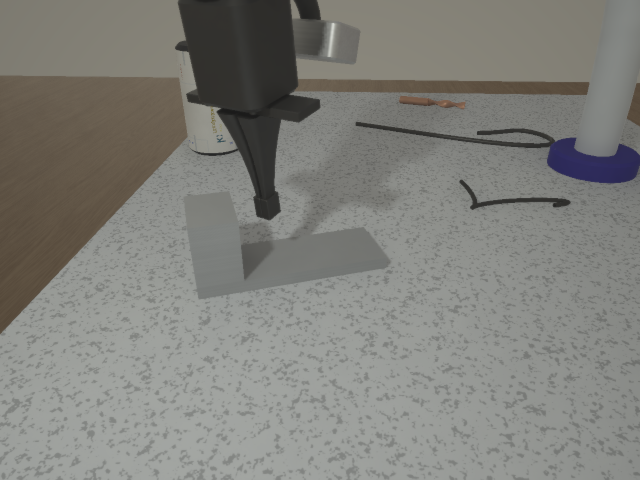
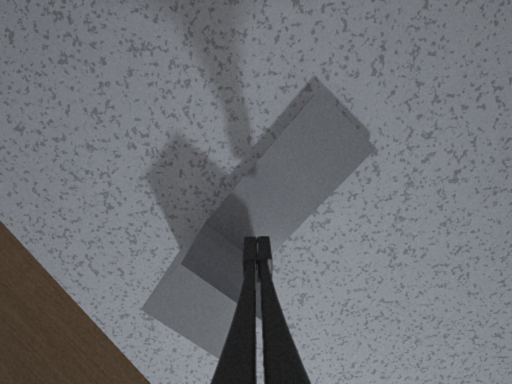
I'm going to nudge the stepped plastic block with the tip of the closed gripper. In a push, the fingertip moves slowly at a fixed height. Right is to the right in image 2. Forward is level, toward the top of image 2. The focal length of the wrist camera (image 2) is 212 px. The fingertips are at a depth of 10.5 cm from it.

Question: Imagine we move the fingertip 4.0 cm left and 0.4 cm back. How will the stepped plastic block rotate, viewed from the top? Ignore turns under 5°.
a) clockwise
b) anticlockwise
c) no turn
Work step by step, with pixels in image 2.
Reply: The push goes from (257, 247) to (177, 255).
In image 2, it goes mostly left.
The center of mass is at (240, 244). Projected to the push's height, it's at (236, 269).
The push's line passes above the center of mass.
Pushing left, above the center of mass, turns it counterclockwise.
Answer: b
